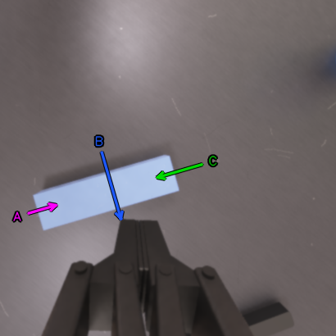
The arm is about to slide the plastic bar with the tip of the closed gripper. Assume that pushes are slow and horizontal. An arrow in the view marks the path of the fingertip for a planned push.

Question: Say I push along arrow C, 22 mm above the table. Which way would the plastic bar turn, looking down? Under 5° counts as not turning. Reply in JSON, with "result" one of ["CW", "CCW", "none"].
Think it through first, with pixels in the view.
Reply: The push goes from [201, 164] to [157, 177].
In the view, it goes mostly left.
The center of mass is at [107, 190].
The push's line passes through the center of mass.
Pushing left, through the center of mass, slides it with almost no turn.
Answer: {"result": "none"}
